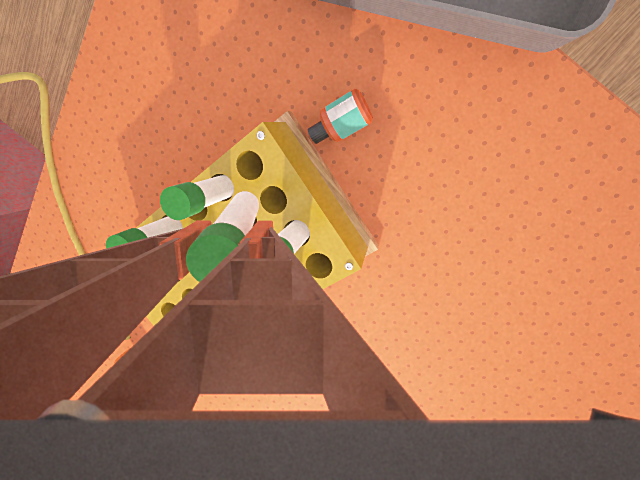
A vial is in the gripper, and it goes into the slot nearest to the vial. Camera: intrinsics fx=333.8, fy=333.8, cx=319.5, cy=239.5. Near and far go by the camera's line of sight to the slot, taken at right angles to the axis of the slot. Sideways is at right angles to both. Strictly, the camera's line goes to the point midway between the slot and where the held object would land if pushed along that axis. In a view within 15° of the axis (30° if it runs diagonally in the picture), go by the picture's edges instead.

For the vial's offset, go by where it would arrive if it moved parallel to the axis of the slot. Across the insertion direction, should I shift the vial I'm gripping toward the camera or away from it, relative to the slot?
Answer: I should shift it toward the camera.
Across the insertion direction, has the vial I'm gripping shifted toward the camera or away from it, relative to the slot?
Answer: It has shifted away from the camera.
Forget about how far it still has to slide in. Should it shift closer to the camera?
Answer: Yes
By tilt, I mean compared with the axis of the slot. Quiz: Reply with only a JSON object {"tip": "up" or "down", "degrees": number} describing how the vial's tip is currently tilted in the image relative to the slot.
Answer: {"tip": "up", "degrees": 8}
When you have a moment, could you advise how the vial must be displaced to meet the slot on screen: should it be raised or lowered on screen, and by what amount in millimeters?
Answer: Lowered, 5 mm
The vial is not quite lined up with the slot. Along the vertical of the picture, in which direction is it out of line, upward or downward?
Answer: Upward
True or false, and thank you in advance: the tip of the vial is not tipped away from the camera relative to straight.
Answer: False
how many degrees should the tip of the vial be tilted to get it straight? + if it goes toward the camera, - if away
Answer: +18°
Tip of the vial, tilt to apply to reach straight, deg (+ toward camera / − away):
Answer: 18°
